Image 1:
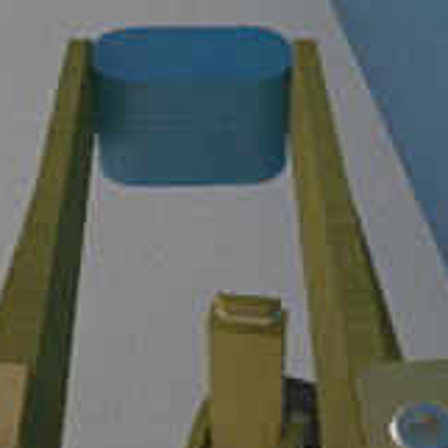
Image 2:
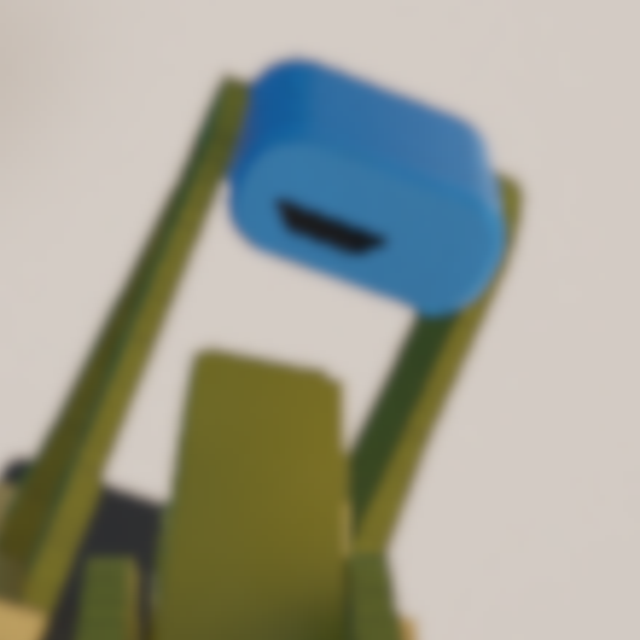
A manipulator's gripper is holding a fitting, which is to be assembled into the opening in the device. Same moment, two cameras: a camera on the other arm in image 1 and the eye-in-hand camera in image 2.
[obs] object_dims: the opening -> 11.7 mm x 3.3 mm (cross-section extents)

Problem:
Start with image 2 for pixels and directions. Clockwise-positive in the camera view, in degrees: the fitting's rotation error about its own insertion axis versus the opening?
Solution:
-11°
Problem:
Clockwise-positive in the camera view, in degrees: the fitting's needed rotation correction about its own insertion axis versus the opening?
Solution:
11°
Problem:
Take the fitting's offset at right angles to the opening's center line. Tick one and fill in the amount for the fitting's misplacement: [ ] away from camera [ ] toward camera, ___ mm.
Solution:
Toward camera, 1.7 mm
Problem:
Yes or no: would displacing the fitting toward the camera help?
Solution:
No
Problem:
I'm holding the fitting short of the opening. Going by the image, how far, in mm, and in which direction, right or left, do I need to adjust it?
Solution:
5.3 mm, right
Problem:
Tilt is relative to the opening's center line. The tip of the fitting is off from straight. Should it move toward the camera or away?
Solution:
toward
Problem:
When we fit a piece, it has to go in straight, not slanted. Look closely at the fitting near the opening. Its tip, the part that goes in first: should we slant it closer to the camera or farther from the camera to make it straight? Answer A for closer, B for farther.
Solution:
A
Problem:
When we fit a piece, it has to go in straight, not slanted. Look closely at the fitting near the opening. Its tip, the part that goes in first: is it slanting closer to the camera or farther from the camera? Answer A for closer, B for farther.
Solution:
B
